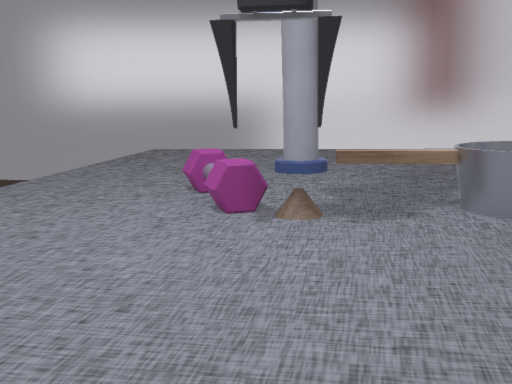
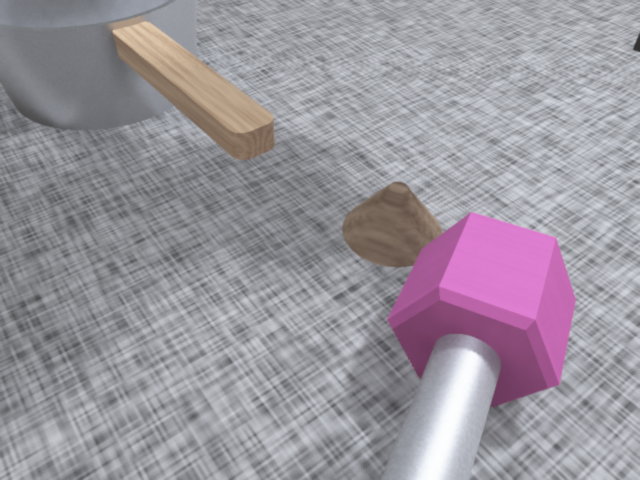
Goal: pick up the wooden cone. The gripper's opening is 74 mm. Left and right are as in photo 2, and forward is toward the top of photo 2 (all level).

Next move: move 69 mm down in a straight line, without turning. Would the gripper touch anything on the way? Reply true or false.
false
